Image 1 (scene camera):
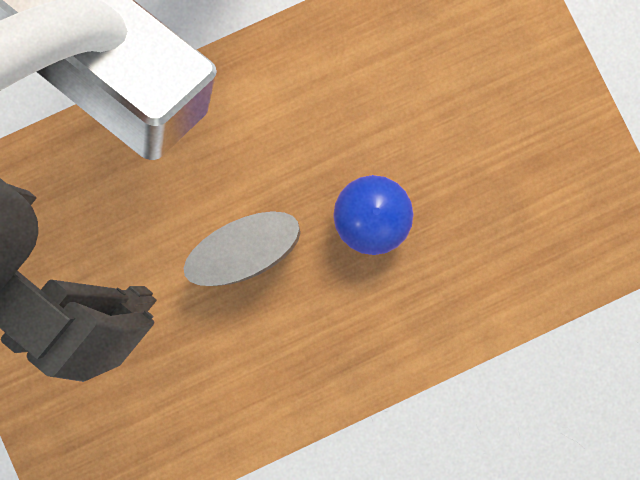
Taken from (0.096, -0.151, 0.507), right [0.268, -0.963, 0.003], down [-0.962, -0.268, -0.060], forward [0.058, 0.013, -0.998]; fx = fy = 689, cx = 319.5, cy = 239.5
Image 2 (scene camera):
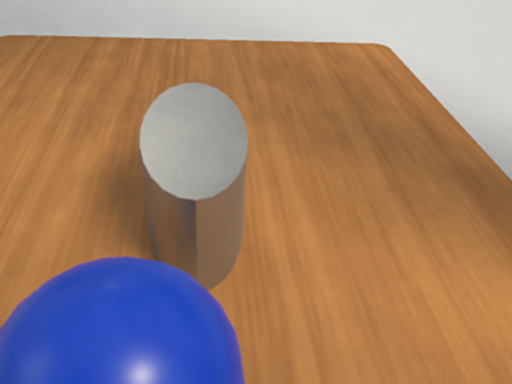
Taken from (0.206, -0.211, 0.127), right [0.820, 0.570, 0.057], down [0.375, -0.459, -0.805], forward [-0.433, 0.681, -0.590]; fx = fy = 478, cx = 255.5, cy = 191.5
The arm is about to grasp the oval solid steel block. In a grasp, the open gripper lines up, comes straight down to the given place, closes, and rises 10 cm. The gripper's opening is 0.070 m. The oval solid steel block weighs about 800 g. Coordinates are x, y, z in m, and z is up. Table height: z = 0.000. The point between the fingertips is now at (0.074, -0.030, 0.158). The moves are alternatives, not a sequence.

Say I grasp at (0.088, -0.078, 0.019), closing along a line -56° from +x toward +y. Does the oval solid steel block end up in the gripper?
No

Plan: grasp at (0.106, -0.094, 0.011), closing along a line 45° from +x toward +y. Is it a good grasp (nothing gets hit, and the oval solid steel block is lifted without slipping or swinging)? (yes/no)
yes

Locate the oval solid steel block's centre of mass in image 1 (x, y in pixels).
(244, 250)

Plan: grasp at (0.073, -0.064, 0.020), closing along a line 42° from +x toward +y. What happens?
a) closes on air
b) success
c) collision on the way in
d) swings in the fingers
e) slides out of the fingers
e

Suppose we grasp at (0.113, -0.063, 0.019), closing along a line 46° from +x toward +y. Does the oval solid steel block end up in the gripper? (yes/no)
no

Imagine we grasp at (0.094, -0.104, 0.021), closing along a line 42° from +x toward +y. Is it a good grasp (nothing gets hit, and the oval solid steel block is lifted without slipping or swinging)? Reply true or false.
true
